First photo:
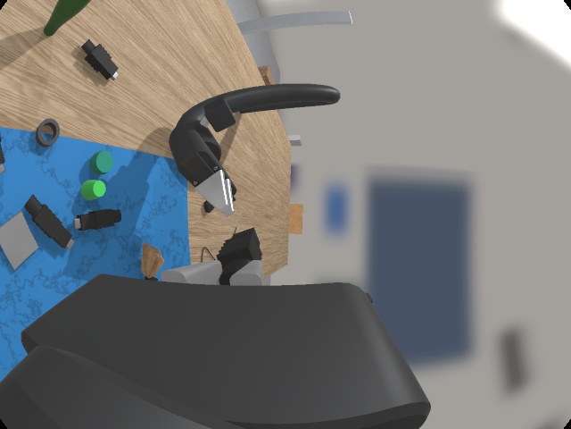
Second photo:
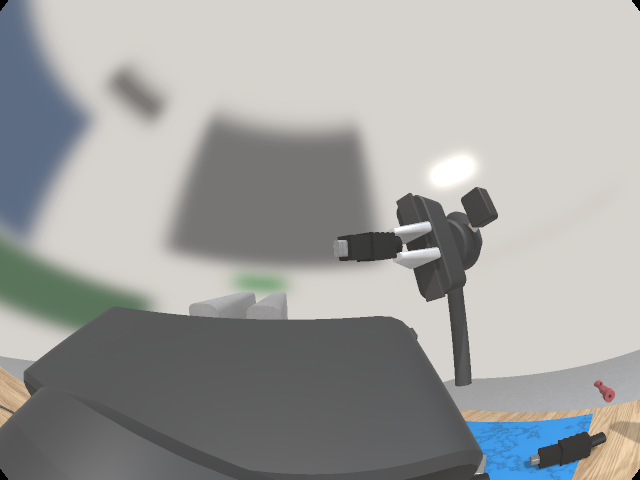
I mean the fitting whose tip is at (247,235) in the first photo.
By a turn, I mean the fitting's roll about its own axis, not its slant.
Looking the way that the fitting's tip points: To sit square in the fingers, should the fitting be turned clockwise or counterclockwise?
Clockwise
